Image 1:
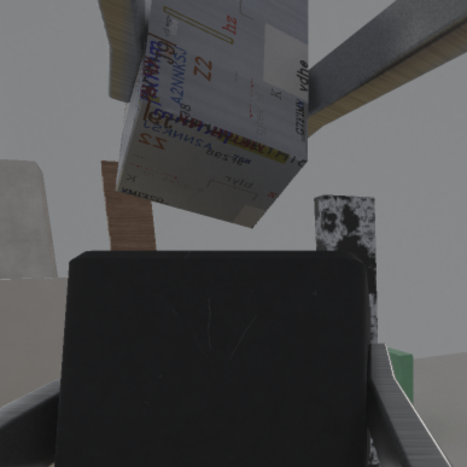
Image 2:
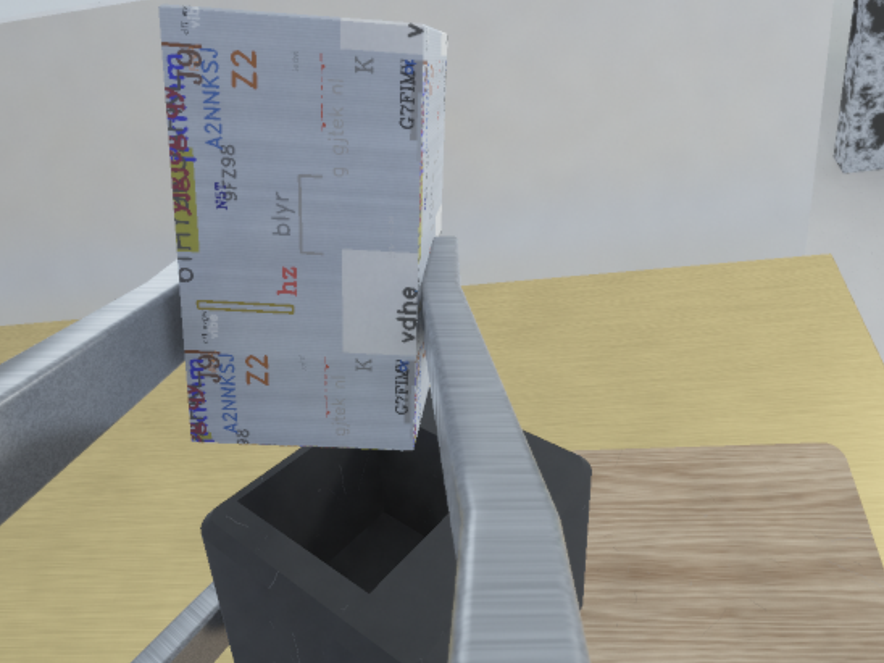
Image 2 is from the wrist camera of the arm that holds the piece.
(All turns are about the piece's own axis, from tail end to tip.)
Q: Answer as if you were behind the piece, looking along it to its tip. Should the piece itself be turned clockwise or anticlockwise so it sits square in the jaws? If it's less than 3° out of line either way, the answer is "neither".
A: neither
